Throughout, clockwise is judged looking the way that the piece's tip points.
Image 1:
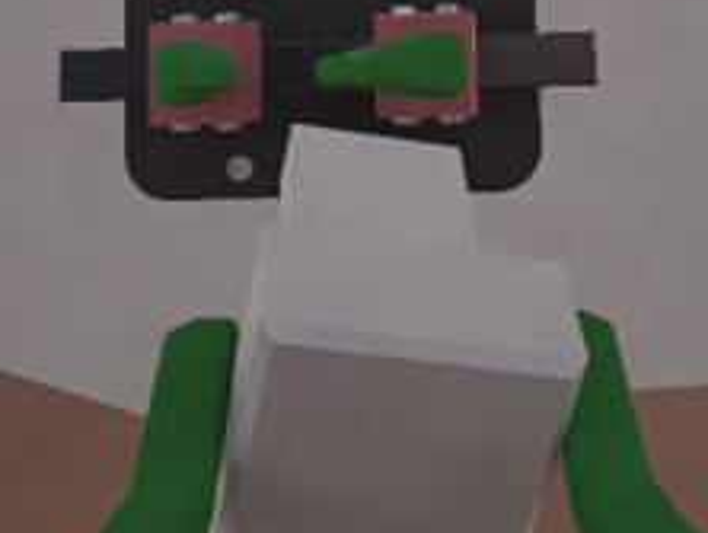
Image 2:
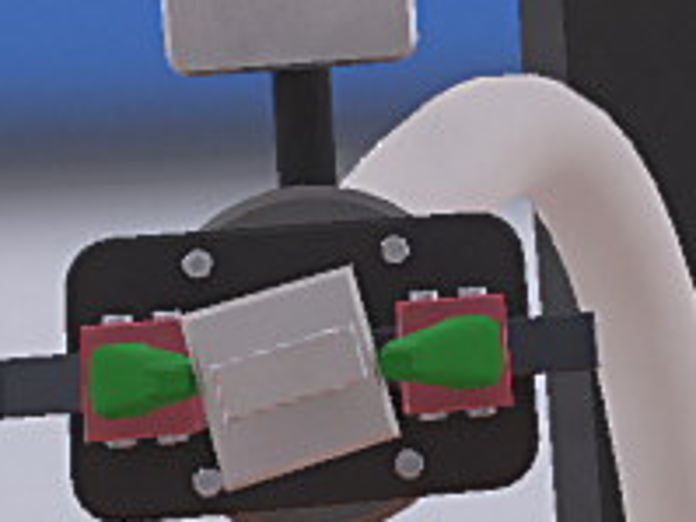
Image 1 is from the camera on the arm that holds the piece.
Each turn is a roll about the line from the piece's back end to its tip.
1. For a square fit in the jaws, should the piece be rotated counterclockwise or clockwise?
Counterclockwise

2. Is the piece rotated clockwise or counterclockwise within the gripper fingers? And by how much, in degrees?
Clockwise, 13 degrees
